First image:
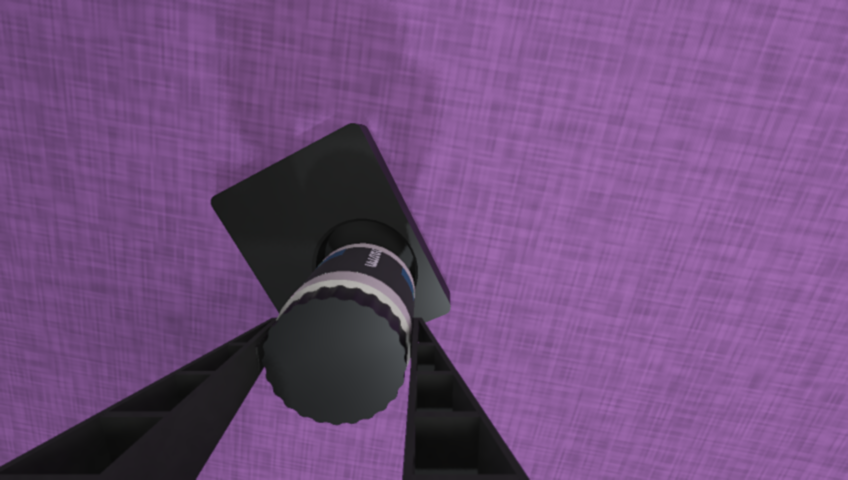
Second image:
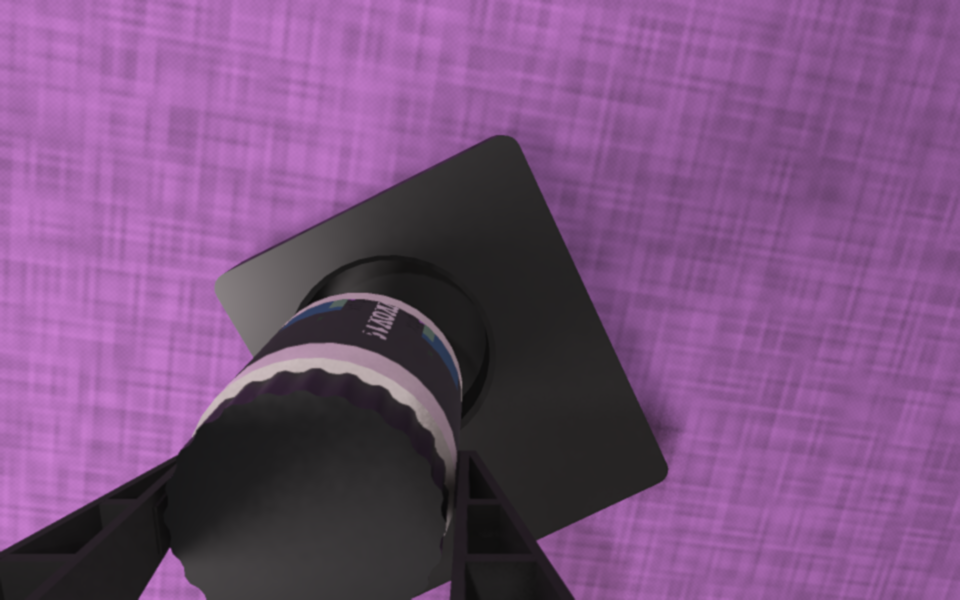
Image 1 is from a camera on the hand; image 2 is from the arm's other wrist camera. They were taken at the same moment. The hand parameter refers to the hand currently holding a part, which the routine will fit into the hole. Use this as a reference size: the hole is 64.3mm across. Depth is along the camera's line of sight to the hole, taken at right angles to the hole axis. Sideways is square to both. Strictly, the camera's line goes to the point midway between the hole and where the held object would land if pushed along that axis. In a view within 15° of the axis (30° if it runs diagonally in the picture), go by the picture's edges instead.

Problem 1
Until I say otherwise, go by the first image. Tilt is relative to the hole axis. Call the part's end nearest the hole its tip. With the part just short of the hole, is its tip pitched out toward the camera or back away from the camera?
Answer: Back away from the camera

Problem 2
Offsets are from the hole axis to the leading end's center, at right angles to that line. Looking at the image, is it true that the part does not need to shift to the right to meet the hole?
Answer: Yes

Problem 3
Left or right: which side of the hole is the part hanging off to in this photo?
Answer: right

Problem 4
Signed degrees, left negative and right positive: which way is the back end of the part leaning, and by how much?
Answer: +2°
